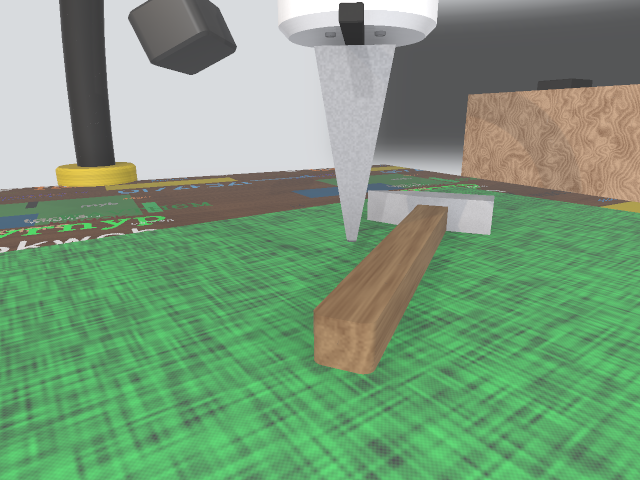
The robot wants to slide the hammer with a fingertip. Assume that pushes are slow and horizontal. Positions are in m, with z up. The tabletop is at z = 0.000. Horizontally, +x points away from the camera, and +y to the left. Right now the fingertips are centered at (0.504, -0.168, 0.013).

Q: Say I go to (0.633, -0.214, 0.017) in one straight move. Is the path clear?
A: No.
